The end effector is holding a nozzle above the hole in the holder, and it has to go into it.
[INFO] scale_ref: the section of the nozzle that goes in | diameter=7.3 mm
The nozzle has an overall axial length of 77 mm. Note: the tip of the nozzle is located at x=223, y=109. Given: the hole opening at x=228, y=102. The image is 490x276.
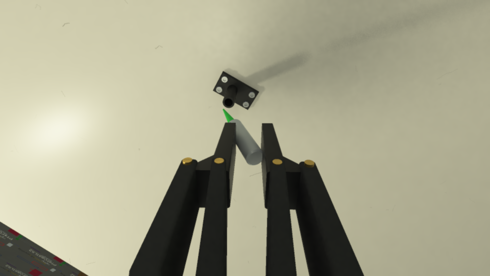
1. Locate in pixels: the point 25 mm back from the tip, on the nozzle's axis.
x=231, y=121
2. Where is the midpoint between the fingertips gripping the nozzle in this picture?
x=248, y=138
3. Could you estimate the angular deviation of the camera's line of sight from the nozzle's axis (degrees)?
28
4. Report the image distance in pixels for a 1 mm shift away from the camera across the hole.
1.0
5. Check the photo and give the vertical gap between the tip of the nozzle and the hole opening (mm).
13.1
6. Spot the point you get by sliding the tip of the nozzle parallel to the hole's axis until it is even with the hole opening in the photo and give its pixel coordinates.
x=225, y=103
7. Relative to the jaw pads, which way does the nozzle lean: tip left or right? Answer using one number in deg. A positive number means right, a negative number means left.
-21
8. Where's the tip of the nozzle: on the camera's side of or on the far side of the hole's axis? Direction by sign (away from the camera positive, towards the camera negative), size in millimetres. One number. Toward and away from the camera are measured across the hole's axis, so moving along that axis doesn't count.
2.4
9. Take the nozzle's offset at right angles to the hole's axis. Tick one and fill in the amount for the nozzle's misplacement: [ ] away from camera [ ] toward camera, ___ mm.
Away from camera, 2.4 mm
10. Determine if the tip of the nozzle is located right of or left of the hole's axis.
left
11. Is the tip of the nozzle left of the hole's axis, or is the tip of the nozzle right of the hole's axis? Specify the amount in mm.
2.4 mm left
